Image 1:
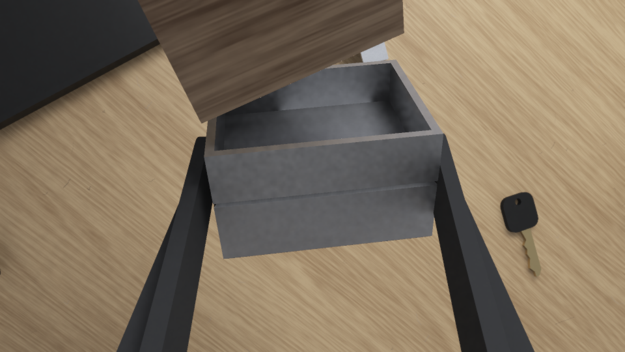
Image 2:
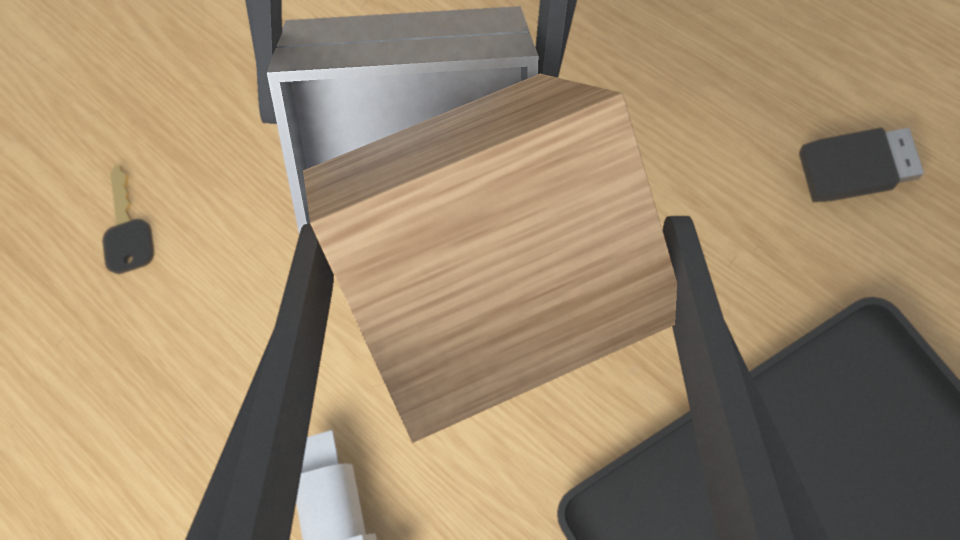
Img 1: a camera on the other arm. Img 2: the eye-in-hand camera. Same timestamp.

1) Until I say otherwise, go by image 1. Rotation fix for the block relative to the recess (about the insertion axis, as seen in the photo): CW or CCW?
CW
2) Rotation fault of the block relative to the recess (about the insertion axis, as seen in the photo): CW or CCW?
CCW
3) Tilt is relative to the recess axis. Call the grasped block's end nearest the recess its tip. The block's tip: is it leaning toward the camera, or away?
away
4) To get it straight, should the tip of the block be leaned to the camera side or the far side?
Lean it 19° to the camera side.
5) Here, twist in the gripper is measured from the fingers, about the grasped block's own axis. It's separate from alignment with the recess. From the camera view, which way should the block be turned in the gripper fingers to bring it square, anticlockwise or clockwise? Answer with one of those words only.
clockwise
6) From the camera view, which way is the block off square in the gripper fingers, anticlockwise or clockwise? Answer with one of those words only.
anticlockwise
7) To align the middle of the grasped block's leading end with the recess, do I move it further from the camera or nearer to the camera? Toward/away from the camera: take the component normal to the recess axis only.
Nearer
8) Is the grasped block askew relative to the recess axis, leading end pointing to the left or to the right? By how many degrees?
9° right
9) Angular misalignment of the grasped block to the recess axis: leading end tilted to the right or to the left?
Right
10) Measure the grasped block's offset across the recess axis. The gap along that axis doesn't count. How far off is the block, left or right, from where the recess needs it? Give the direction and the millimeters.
8.8 mm left
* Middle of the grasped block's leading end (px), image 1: (273, 30)
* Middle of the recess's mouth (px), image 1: (314, 101)
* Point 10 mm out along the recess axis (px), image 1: (312, 63)
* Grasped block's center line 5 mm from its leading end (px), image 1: (268, 12)
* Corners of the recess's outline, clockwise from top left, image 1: (219, 77), (390, 62), (431, 129), (214, 150)
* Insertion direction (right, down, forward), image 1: [0.04, 0.82, 0.57]
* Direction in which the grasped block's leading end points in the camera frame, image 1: [0.17, 0.58, 0.79]
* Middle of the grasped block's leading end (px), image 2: (458, 213)
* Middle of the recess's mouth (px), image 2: (412, 162)
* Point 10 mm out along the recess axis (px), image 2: (413, 186)
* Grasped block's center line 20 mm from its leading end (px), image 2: (482, 239)
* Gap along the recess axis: 18.3 mm
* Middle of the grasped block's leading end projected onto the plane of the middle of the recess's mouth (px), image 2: (454, 167)
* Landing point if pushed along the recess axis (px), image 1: (279, 100)
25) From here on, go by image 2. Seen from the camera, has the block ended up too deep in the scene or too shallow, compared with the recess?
Too deep
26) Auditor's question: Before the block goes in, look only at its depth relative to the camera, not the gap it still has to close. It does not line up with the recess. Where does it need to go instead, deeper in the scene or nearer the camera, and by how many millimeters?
Nearer the camera, 1.8 mm
